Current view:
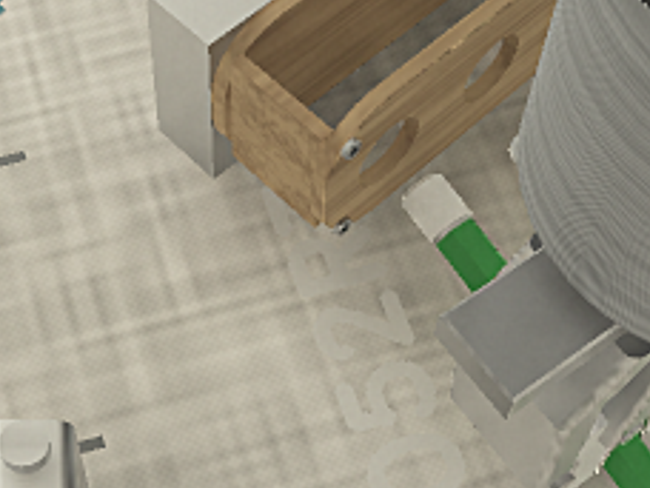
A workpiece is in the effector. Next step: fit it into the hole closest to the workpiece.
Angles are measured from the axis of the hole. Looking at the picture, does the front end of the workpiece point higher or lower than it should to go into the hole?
higher
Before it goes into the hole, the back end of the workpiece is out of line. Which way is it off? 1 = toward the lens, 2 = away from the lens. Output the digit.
2
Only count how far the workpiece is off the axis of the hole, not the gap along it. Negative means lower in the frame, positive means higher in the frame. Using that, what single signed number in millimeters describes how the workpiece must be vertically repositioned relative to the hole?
+1 mm
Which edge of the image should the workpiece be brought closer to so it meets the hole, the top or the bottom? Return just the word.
top
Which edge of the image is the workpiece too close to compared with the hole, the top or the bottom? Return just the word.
bottom
